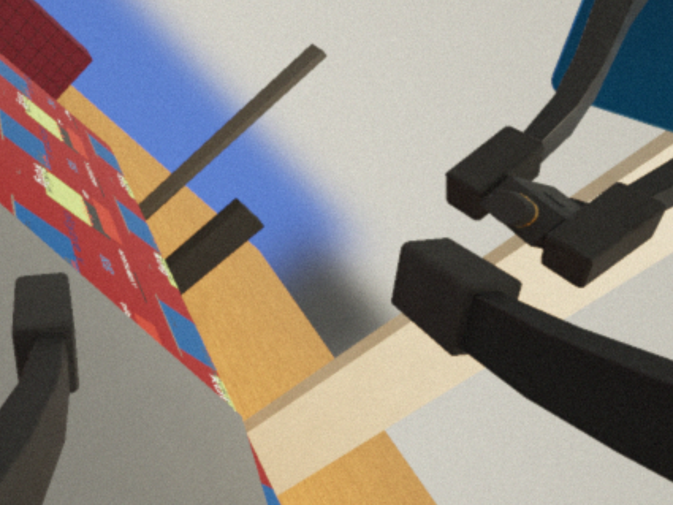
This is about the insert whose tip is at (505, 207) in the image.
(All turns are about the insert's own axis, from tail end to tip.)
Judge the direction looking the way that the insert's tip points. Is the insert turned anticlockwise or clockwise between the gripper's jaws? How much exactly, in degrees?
Anticlockwise, 8°
